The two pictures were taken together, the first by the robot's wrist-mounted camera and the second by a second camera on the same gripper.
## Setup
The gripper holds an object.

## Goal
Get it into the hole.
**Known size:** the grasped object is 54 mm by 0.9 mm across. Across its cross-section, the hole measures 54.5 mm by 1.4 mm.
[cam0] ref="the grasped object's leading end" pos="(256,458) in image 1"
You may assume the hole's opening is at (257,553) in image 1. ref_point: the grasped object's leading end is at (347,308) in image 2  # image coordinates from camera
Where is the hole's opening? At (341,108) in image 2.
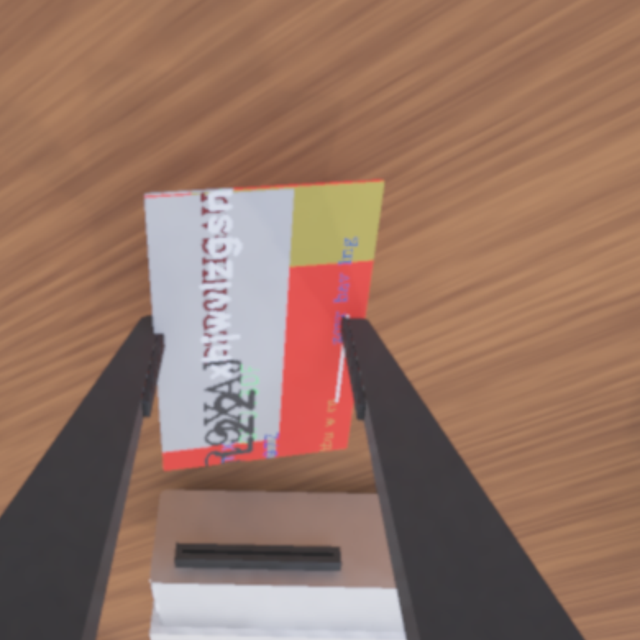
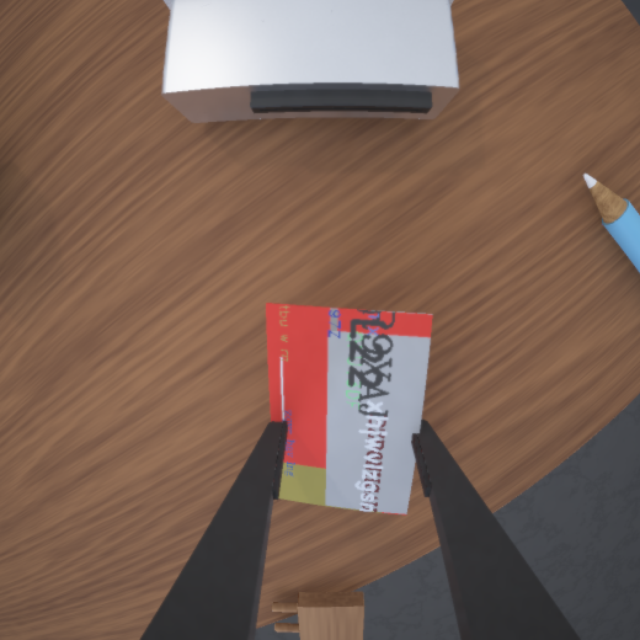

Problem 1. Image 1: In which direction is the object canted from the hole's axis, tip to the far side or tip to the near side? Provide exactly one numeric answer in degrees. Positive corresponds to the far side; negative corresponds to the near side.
-10
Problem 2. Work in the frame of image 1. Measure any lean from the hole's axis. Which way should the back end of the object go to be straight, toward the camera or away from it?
Toward the camera, by 10°.
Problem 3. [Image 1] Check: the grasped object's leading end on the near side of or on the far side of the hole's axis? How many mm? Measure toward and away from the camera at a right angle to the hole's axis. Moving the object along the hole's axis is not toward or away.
Near side, 3.5 mm
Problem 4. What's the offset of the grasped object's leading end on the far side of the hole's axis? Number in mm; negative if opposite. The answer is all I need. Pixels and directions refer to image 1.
-3.5
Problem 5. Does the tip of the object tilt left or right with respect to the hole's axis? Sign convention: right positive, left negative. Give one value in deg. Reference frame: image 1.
-1
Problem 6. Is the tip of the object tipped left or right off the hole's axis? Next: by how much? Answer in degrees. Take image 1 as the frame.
Left, 1 deg
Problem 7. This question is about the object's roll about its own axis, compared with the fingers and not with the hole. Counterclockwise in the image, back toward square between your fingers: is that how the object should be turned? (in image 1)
No
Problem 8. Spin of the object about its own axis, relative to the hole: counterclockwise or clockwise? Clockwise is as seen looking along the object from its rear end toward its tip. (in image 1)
Counterclockwise
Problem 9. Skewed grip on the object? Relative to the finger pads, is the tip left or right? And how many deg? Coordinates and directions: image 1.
Left, 1 deg
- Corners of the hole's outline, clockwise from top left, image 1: (184,549), (331,552), (331,556), (184,553)
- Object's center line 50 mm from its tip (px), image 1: (262,318)
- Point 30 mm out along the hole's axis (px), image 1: (259,510)
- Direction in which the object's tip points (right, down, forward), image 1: [-0.02, 0.83, 0.56]
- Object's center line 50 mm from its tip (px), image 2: (342,438)
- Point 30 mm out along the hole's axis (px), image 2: (342,197)
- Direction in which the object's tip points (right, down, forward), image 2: [0.01, -0.97, -0.22]
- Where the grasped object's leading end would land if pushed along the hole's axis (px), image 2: (345,105)
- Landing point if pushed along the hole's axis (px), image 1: (254,562)
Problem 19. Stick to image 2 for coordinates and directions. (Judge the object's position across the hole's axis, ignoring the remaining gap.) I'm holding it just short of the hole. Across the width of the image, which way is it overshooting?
To the right.
